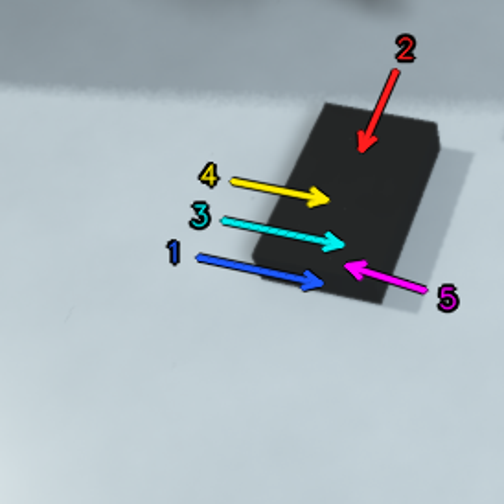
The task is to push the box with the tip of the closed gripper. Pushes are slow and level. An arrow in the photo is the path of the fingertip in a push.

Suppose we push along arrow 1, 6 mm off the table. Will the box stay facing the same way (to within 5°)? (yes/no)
no
